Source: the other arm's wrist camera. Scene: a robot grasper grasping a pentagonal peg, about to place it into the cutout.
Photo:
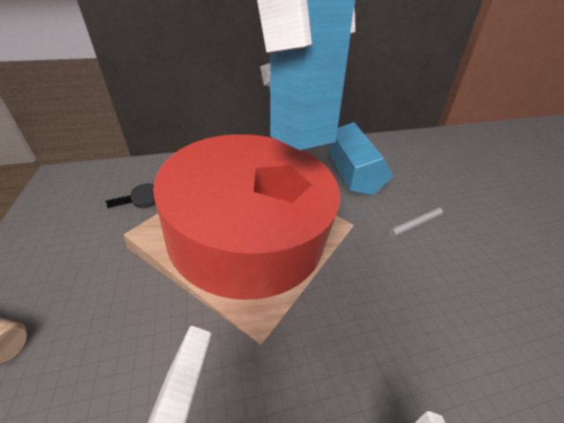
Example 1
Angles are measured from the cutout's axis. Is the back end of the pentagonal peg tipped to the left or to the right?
left
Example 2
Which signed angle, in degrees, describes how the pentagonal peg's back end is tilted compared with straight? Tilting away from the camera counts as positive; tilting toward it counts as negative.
+4°
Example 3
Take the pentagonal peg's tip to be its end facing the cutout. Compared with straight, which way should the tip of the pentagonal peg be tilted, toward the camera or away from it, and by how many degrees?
Away from the camera, 4°
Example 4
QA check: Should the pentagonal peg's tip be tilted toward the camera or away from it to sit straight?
The tip should be tilted 4° away from the camera.
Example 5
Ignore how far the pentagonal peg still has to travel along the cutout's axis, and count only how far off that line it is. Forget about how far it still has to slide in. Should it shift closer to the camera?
Yes
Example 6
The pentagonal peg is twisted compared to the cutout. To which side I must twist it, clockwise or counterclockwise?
Counterclockwise
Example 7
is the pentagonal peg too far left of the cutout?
no
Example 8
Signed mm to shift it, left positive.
9.5 mm
